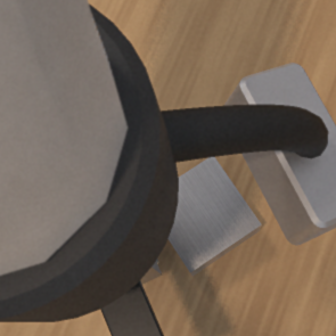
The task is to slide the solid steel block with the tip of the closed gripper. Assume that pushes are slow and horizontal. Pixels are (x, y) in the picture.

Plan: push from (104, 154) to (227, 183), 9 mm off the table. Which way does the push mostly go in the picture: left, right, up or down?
right

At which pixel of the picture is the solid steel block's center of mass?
(202, 216)

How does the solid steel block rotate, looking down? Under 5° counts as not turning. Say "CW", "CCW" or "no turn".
CW
